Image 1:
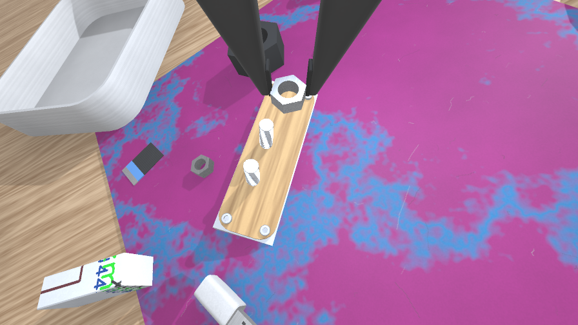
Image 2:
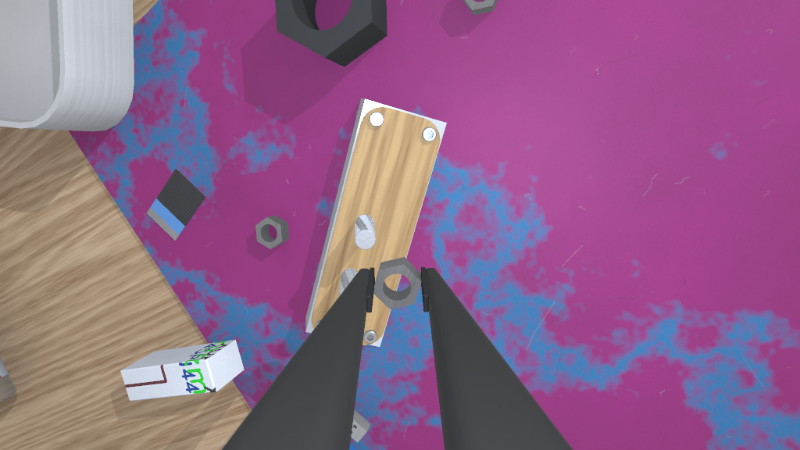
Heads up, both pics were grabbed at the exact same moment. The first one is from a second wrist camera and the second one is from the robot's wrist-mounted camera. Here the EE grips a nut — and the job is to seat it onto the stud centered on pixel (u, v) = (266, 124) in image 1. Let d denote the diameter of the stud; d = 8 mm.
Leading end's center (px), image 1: (288, 99)
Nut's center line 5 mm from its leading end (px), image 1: (288, 92)
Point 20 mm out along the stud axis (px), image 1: (266, 103)
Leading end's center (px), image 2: (397, 278)
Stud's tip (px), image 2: (365, 239)
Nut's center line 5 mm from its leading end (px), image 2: (397, 284)
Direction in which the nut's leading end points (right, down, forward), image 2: [0.03, -0.25, 0.97]
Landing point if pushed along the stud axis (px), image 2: (391, 248)
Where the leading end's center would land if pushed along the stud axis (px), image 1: (284, 131)
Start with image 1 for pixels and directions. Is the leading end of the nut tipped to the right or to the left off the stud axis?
Right
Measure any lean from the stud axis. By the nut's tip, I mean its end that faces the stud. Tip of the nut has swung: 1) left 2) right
2
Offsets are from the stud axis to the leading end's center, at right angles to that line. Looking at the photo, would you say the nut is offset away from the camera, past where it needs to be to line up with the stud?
No
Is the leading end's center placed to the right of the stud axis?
Yes
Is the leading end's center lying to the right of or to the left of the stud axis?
Right
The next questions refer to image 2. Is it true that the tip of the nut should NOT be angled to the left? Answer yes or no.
no
